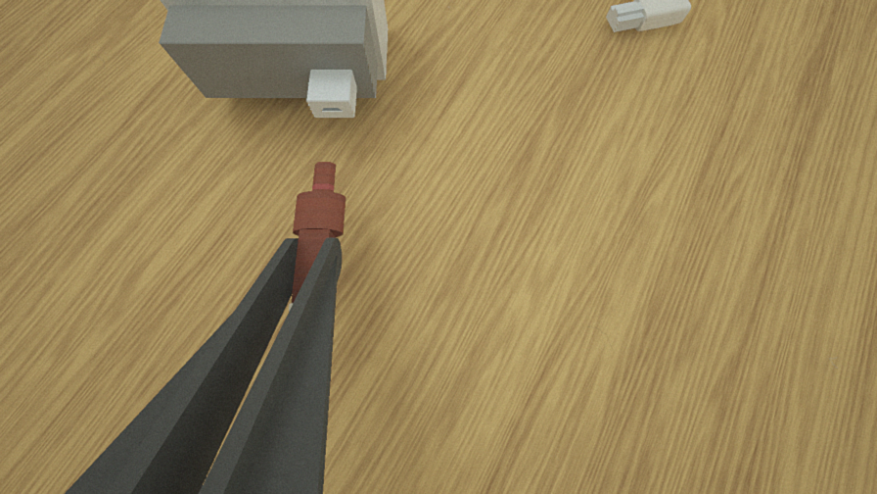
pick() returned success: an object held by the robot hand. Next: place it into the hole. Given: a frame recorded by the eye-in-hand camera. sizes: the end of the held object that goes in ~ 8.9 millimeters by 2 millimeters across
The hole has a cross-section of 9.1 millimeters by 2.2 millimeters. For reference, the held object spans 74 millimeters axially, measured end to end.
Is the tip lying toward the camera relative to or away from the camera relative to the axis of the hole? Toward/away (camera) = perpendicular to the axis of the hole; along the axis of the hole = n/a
Toward
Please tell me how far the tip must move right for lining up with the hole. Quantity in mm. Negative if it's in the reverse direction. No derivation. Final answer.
0.5
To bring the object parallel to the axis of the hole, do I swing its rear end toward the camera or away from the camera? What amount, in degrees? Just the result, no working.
0 deg
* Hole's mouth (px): (331, 109)
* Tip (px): (324, 163)
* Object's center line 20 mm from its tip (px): (320, 207)
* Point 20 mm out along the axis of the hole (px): (327, 148)
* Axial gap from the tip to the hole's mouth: 27.9 mm
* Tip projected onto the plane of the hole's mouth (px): (330, 107)
